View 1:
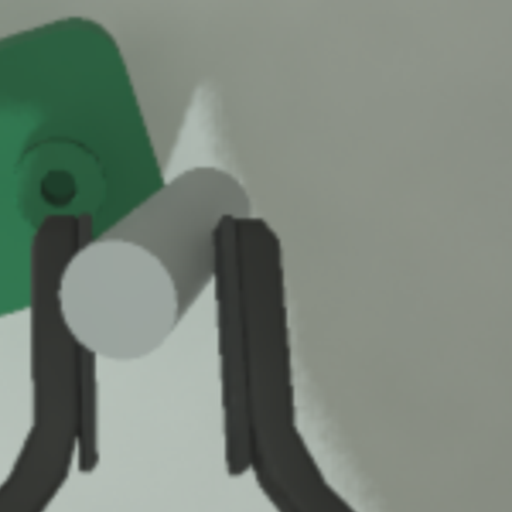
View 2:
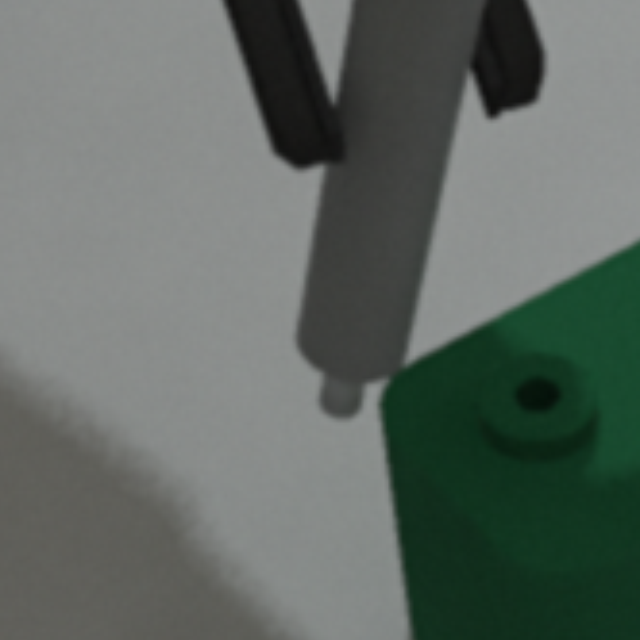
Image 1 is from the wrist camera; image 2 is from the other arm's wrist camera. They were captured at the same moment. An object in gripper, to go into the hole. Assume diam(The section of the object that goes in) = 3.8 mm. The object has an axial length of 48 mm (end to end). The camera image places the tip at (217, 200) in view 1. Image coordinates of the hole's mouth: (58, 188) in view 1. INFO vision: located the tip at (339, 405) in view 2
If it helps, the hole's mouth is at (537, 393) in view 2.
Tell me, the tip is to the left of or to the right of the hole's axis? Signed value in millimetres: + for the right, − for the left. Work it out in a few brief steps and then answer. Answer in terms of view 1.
Tip at (217, 200), hole at (58, 188)
Gap along the axis ≈ 4.4 mm
Pushed straight in, it lands at (213, 193)
Its miss has a component of 154.9 px to the right
Scale that way ≈ 8.59 px/mm
Offset = 154.9 / 8.59 = 18.0 mm
=> 18.0
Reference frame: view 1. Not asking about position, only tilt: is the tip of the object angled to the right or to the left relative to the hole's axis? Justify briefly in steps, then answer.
Tip at (217, 200)
30 mm back along its center line: (162, 255)
If it were straight, that would be at (249, 258)
The difference has a component of 86.1 px to the left
At about 10.97 px/mm, that's 86.1 / 10.97 = 7.8 mm
Its rear end leans asin(7.8 / 30) = 15° that way, so its tip points to the right
=> right
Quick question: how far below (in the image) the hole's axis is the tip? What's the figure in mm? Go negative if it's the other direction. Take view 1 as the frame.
0.3
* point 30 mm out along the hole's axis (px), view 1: (53, 241)
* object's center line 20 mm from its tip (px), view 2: (374, 223)
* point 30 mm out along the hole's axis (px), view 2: (522, 130)
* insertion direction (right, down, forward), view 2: [0.00, 0.55, 0.84]
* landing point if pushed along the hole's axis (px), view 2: (345, 439)
